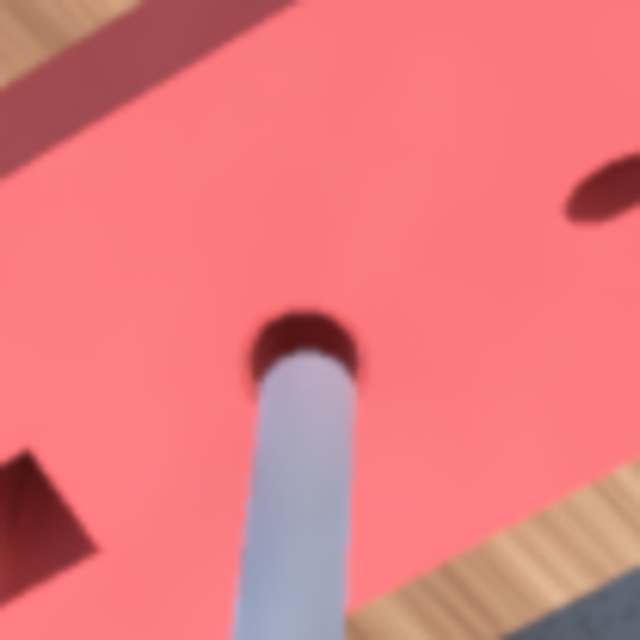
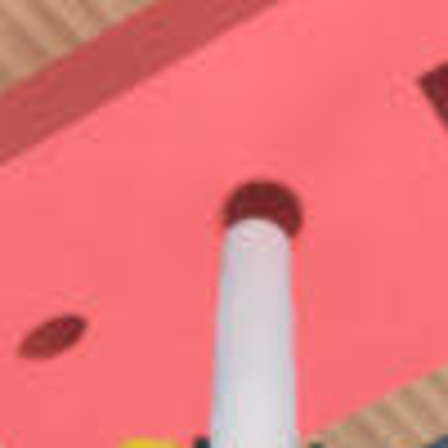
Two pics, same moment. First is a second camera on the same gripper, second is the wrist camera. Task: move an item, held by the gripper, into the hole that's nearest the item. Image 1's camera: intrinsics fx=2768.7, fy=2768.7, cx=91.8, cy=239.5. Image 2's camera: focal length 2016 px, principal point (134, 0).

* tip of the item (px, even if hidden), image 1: (308, 392)
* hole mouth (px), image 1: (304, 365)
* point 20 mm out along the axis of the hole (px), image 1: (298, 496)
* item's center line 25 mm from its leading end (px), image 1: (290, 601)
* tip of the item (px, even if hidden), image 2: (256, 249)
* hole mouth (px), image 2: (262, 219)
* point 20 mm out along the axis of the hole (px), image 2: (255, 315)
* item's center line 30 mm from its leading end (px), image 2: (254, 387)
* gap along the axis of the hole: 5.7 mm
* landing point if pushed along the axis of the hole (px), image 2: (258, 224)
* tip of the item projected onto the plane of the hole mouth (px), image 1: (310, 358)

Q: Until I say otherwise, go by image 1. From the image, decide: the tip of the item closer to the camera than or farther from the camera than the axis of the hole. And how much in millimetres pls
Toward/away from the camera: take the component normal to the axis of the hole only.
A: closer, 0.5 mm

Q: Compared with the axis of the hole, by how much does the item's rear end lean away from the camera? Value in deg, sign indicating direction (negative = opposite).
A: 4

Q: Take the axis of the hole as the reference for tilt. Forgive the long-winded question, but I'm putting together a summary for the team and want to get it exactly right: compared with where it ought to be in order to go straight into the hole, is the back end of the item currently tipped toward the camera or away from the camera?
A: Away

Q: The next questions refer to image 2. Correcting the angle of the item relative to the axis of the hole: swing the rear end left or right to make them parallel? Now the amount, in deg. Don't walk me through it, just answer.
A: left, 1°
